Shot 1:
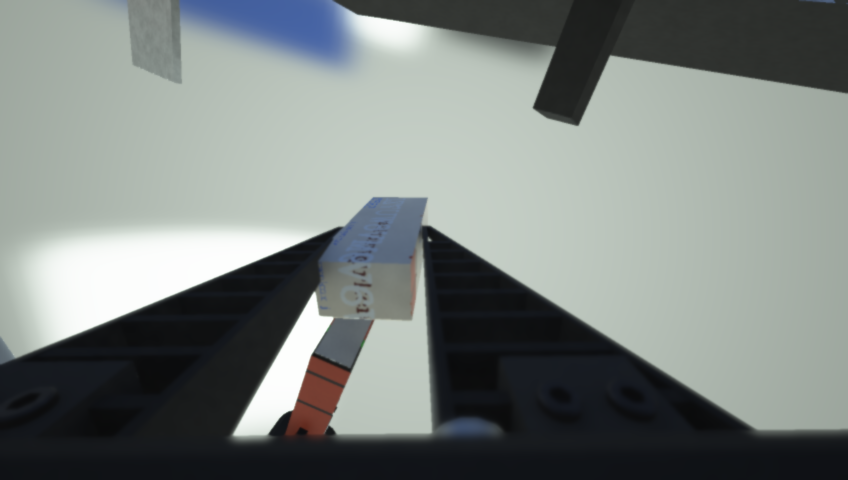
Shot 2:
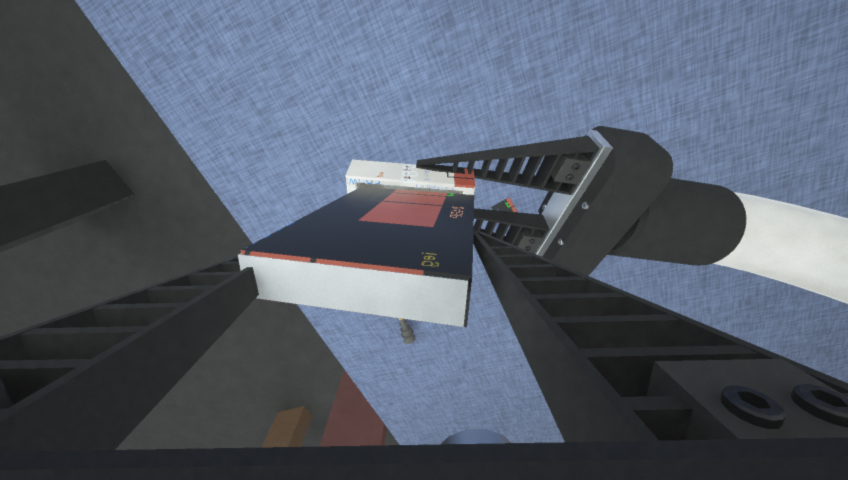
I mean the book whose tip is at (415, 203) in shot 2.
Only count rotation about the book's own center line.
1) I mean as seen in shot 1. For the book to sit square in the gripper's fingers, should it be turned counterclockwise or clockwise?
clockwise
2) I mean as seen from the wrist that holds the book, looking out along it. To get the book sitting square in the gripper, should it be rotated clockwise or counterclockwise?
counterclockwise
